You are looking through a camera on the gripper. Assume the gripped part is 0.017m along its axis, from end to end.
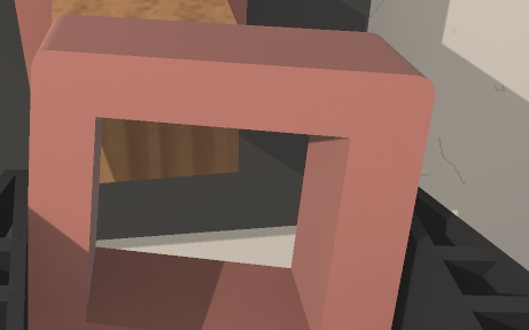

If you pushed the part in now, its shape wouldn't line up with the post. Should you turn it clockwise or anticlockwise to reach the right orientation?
Turn it anticlockwise.
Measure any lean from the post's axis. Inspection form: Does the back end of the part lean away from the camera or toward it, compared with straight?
The back end leans 18° toward the camera.
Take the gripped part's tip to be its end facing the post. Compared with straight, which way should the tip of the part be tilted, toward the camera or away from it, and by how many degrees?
Toward the camera, 18°
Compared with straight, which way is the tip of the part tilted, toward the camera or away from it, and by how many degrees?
Away from the camera, 18°
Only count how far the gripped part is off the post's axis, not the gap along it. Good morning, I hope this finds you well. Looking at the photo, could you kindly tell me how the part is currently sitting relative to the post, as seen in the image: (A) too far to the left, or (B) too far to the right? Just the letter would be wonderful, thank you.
B
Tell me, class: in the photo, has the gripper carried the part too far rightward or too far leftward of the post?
It has carried it too far rightward.
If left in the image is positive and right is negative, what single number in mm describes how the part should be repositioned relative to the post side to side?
+5.1 mm
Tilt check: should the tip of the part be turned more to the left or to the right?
left
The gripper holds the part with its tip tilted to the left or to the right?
The tip is tilted to the right.
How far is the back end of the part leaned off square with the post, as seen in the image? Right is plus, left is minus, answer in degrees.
-3°
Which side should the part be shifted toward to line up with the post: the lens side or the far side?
the lens side
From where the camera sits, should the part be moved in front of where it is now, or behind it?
in front
